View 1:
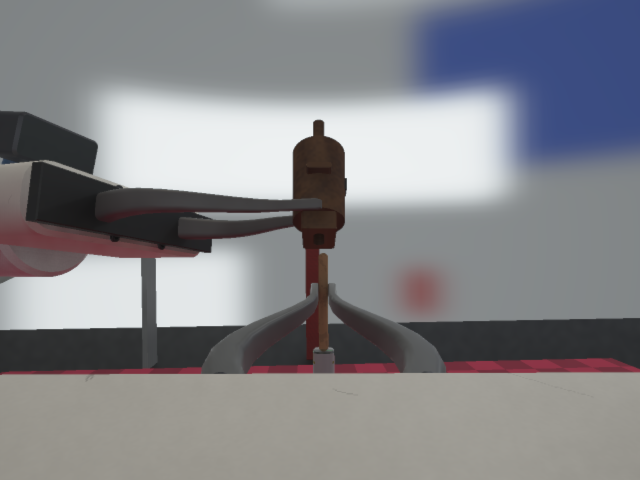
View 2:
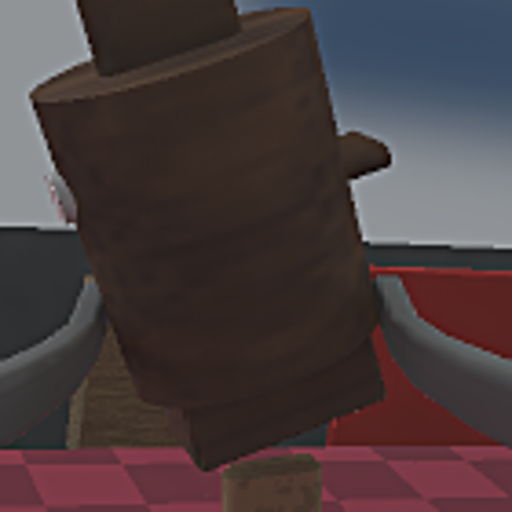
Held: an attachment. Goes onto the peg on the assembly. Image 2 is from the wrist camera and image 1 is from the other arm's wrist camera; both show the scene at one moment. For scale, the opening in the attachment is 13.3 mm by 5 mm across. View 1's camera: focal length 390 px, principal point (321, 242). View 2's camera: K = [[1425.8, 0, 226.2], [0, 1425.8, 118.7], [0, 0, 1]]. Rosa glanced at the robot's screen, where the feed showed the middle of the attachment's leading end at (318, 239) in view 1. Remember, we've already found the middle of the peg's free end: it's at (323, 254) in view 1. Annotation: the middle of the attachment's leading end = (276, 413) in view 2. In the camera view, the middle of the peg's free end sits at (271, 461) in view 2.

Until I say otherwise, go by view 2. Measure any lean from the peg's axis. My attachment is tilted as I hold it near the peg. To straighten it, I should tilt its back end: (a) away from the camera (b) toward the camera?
a
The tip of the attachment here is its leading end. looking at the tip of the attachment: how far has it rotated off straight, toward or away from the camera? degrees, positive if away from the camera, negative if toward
+5°
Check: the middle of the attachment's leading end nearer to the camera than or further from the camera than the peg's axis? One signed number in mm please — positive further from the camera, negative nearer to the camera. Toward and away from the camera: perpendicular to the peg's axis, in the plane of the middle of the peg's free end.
-1.8
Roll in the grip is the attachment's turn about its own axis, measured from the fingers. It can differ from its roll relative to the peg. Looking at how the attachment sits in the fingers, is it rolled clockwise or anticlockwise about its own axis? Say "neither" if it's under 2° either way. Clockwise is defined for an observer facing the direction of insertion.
anticlockwise
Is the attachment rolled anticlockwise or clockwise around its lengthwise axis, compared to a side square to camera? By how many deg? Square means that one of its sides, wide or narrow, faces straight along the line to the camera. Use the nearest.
anticlockwise, 13°
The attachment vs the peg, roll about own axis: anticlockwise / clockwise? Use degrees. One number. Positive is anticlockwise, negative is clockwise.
+1
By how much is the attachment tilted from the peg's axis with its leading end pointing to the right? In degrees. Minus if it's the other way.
+14
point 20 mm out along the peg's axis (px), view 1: (322, 210)
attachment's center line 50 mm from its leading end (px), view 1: (318, 147)
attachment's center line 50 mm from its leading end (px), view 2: (157, 5)
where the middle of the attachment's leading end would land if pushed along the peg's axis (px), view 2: (276, 467)
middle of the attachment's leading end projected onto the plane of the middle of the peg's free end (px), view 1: (319, 254)
